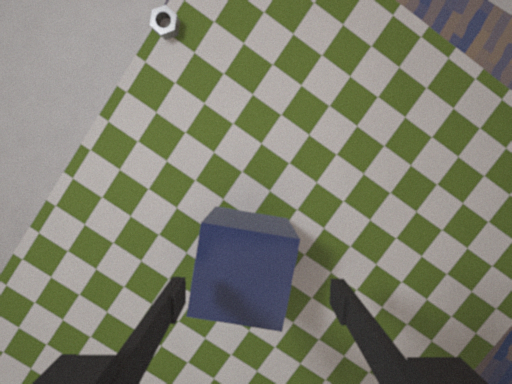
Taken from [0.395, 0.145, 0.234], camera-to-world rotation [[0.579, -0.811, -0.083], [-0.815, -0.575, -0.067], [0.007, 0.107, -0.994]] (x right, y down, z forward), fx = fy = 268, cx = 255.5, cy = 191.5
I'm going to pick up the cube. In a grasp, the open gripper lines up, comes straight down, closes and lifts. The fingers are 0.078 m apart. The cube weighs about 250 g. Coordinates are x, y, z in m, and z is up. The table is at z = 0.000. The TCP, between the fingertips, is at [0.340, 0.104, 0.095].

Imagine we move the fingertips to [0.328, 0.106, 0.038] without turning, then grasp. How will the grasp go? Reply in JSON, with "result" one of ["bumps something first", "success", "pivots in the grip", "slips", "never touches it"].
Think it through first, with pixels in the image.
Open fingertips: [193, 265] and [297, 266]
Their height above the table: 0.038 m
Way in: clear.
The fingers overlap it by 0.026 m from their tips.
Width at the pads: 0.067 m
Once gripped, the pads press on it about 10° from head-on.
Weight: about 250 g
Center of mass: [244, 260], 0.002 m horizontally from the middle of where it's gripped
The pads can hold that.
Answer: {"result": "success"}

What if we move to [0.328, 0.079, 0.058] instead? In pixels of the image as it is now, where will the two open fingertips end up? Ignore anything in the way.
[219, 298] and [332, 299]

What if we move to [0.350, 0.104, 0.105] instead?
[191, 282] and [347, 283]
